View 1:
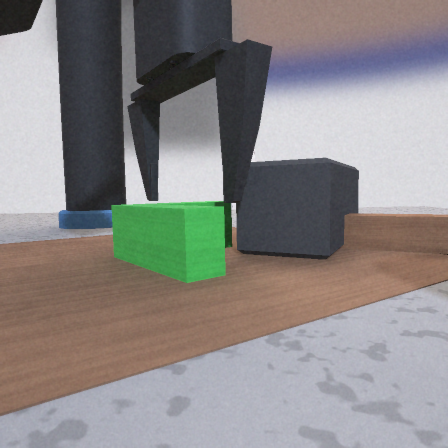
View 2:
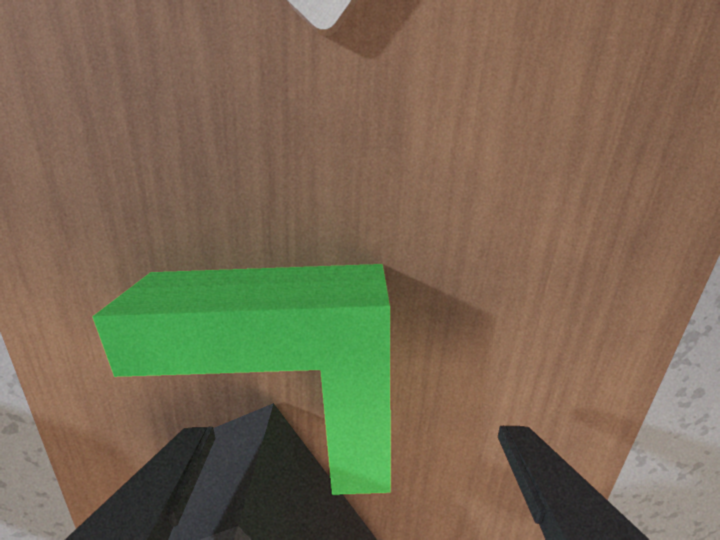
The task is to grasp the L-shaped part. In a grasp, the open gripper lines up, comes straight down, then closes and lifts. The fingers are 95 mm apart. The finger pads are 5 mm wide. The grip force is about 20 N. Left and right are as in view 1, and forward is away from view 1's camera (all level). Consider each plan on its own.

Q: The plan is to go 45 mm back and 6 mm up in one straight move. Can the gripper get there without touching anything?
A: Yes.

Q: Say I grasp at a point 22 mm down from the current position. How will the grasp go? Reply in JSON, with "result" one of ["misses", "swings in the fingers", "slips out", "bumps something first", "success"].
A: {"result": "success"}

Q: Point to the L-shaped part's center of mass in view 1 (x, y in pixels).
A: (173, 231)

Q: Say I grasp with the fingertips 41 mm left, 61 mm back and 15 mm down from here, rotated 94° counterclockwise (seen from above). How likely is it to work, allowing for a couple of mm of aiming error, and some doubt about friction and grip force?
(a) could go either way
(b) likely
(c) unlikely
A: b

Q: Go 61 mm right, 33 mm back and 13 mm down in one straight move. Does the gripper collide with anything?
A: Yes.

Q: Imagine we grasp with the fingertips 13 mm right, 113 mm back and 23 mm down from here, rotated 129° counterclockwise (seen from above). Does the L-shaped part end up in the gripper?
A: No

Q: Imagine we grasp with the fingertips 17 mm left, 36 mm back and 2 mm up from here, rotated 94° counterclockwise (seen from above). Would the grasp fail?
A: Yes.

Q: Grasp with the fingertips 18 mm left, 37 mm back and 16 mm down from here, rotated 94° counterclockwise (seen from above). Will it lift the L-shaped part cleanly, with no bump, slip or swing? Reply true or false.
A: true

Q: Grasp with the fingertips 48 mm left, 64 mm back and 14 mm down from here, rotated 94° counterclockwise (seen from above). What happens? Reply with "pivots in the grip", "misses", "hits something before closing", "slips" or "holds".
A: hits something before closing
